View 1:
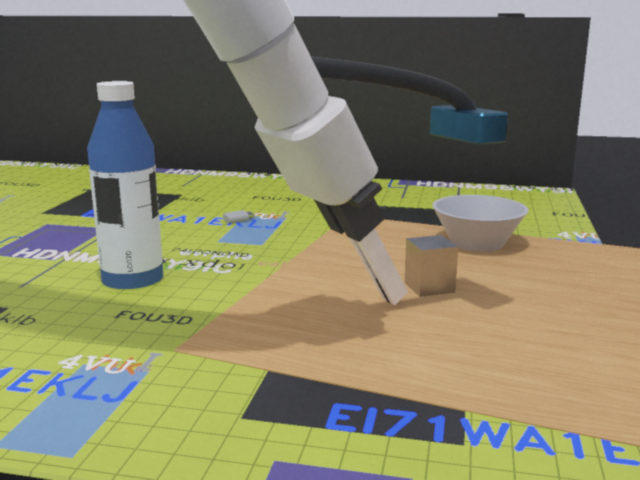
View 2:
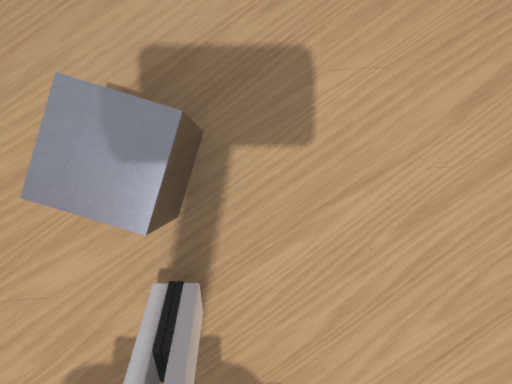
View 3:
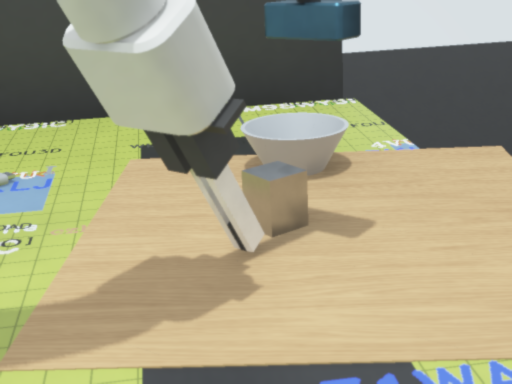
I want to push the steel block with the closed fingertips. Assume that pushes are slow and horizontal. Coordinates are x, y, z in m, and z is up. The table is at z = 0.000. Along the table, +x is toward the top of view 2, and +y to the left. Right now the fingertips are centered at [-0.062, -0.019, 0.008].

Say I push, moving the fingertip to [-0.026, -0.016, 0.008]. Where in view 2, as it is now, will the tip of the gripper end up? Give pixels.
[168, 199]

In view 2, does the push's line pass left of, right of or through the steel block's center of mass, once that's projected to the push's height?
Right of it

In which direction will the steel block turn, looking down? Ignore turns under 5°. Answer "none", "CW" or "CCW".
CCW

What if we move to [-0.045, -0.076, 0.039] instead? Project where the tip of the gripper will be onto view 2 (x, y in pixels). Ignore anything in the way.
[359, 273]

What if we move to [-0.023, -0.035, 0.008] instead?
[221, 189]

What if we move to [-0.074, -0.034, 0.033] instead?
[210, 365]

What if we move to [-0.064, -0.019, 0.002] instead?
[181, 296]

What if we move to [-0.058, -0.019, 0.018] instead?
[173, 293]

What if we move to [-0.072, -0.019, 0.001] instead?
[182, 315]
